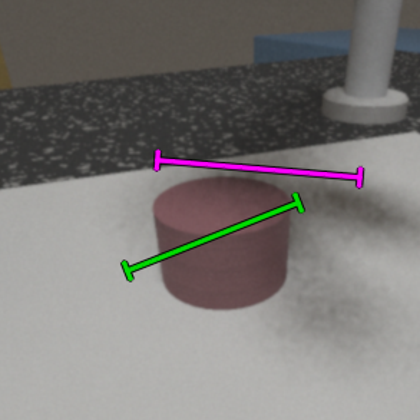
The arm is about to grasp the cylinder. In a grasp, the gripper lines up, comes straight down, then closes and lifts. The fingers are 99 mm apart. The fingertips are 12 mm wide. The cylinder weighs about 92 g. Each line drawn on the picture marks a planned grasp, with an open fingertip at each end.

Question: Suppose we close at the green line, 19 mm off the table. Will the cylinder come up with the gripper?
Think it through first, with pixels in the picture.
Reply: Open fingertips: (127, 270) and (298, 202)
Way in: clear.
The fingers overlap it by 17 mm from their tips.
Width at the pads: 59 mm
Once gripped, the pads press on it head-on.
Weight: about 92 g
Center of mass: (223, 238), 3 mm horizontally from the middle of where it's gripped
The pads can hold that.
Answer: Yes.
